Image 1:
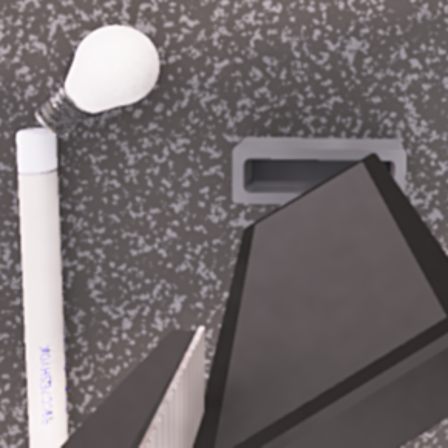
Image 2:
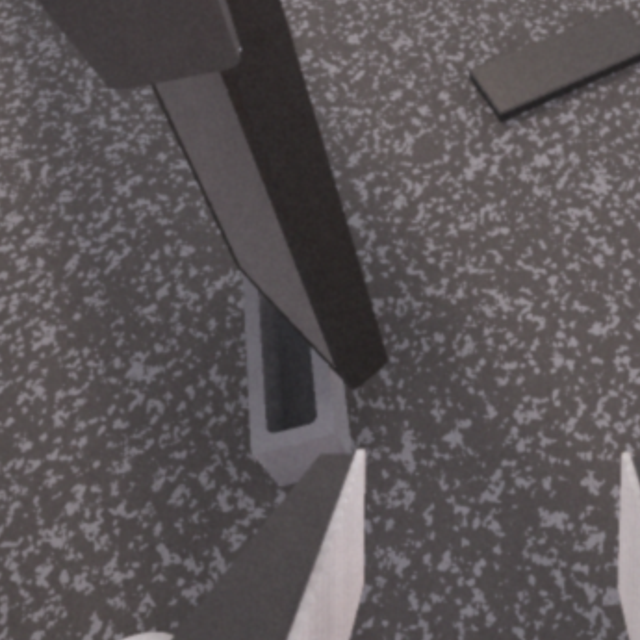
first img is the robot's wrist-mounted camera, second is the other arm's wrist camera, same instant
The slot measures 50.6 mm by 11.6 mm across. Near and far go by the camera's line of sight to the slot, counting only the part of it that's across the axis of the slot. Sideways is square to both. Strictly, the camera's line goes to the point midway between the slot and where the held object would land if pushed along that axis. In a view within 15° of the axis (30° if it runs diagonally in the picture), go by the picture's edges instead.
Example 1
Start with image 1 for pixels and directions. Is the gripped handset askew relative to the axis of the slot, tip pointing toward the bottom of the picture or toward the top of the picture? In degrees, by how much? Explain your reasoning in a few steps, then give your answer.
Tip at (317, 203)
50 mm back along its center line: (325, 257)
If it were straight, that would be at (308, 255)
The difference has a component of 2.8 px toward the bottom of the picture
At about 3.98 px/mm, that's 2.8 / 3.98 = 0.7 mm
Its tail end leans asin(0.7 / 50) = 1° that way, so its tip points toward the top of the picture
So: 1° up
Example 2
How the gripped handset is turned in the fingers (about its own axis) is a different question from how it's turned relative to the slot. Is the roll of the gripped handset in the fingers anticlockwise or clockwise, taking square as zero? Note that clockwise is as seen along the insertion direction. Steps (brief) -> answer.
Across its tip, its midline runs from (253, 240) to (379, 165)
Square in the fingers, that would run from (242, 203) to (389, 202)
So it's rolled about 31° anticlockwise
So: anticlockwise
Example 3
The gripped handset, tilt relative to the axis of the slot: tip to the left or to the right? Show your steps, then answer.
Tip at (317, 203)
50 mm back along its center line: (325, 257)
If it were straight, that would be at (308, 255)
The difference has a component of 16.6 px to the right
At about 4.06 px/mm, that's 16.6 / 4.06 = 4.1 mm
Its tail end leans asin(4.1 / 50) = 5° that way, so its tip points to the left
So: left
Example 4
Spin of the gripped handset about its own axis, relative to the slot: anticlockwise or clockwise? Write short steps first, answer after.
Across its tip, its midline runs from (253, 240) to (379, 165)
Matched to the slot, that would run from (242, 203) to (389, 202)
So it's rolled about 31° anticlockwise
So: anticlockwise
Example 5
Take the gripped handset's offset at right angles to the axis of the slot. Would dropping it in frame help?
No
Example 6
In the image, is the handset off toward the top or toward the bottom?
Bottom
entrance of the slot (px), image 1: (319, 176)
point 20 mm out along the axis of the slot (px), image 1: (316, 190)
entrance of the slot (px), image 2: (284, 329)
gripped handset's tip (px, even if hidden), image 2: (309, 312)
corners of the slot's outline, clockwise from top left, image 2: (255, 248), (299, 238), (318, 422), (266, 435)
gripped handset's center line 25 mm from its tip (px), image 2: (285, 250)
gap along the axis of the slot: 5.9 mm
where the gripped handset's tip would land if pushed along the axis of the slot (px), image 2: (314, 323)
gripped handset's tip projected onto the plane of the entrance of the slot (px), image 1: (317, 198)
